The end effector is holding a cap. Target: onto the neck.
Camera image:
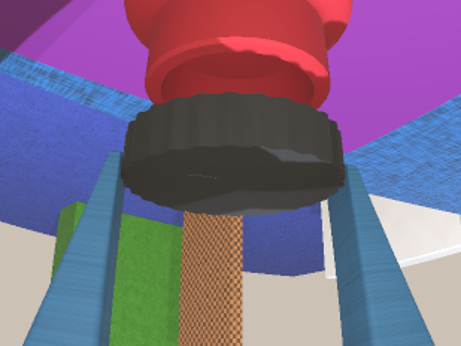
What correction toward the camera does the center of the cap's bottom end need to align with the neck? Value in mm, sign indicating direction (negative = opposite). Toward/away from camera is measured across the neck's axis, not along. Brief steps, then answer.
Leading end at (233, 144), neck at (237, 95)
Gap along the axis ≈ 11.2 mm
Pushed straight on, it lands at (233, 106)
Its miss has a component of 10.4 px away from the camera
Scale that way ≈ 1.86 px/mm
Offset = 10.4 / 1.86 = 5.6 mm
Answer: 5.6
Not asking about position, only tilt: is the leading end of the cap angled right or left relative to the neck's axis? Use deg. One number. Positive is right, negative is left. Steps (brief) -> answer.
Leading end at (233, 144)
10 mm back along its center line: (233, 181)
If it were straight, that would be at (232, 180)
The difference has a component of 0.1 px right
At about 4.09 px/mm, that's 0.1 / 4.09 = 0.0 mm
Its back end leans asin(0.0 / 10) = 0° that way
Answer: 0
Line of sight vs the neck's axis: 60°
